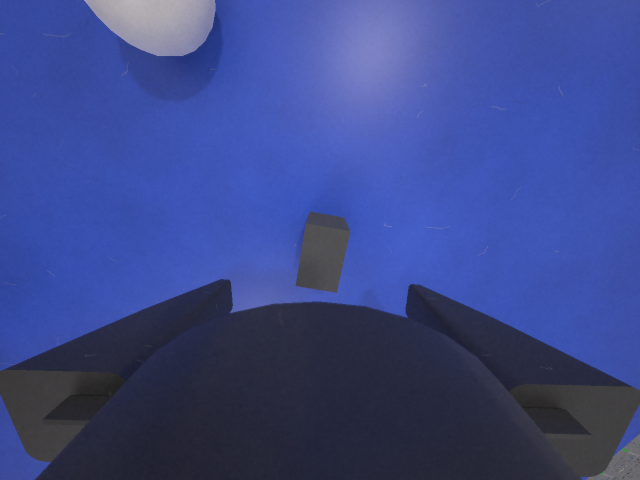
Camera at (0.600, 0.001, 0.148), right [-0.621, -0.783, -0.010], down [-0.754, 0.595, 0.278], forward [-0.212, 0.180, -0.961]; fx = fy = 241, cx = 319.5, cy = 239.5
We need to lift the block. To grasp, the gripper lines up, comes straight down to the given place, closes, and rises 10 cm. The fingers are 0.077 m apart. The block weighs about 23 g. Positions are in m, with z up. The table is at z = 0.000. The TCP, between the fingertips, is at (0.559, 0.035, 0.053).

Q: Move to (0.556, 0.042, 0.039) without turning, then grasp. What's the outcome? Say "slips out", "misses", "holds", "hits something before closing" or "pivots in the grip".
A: misses

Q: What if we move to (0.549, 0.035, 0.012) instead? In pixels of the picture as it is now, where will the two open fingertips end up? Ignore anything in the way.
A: (266, 271) and (392, 275)

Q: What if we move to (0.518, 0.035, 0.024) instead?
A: (298, 319) and (428, 323)

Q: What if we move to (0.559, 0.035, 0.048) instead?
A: (235, 289) and (403, 293)

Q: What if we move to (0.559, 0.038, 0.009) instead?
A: (254, 260) and (379, 264)

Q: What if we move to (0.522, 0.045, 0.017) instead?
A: (282, 315) and (406, 319)

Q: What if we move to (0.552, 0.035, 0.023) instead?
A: (259, 276) and (396, 280)
